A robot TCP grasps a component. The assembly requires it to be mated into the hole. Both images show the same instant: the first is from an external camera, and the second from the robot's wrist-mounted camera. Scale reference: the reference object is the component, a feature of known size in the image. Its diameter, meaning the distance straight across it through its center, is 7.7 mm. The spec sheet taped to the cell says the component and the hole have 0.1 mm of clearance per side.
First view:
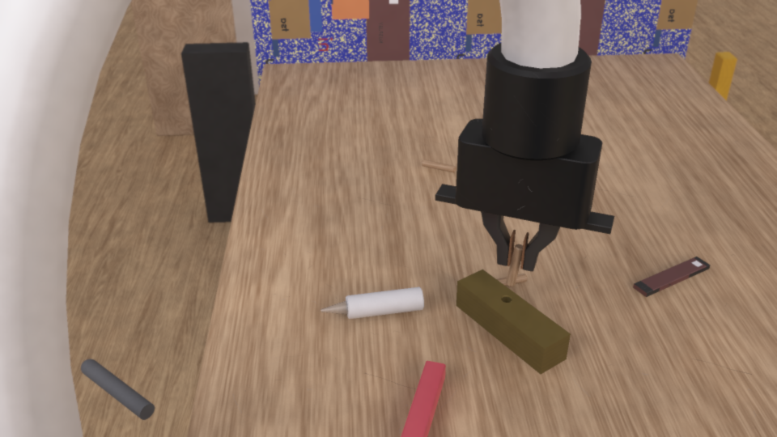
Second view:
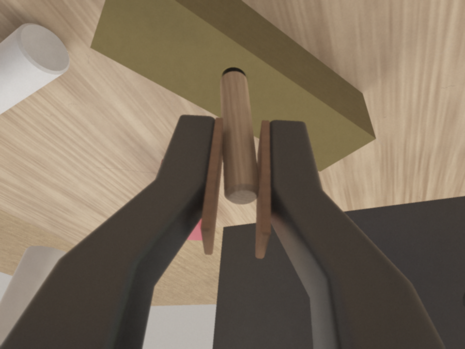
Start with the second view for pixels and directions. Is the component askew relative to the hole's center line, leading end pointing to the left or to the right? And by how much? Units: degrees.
6° left
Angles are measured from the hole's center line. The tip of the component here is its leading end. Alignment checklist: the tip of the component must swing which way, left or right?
right
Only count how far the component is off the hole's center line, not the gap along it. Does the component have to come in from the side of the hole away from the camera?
No
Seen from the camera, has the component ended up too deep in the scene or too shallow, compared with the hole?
Too shallow
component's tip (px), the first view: [510, 284]
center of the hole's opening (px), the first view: [506, 298]
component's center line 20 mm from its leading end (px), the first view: [515, 264]
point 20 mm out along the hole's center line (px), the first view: [508, 279]
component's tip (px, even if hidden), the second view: [233, 80]
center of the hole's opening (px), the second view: [233, 79]
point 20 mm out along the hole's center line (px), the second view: [229, 122]
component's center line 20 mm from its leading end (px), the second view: [237, 132]
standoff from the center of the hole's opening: 1.03 cm
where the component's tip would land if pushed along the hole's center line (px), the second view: [235, 59]
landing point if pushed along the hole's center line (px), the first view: [509, 293]
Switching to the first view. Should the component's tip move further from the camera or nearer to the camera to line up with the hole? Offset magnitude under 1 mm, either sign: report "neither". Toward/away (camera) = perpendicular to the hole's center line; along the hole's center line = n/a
nearer
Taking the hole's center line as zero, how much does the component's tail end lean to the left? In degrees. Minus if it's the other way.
-6
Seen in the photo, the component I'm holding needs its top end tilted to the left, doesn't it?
Yes
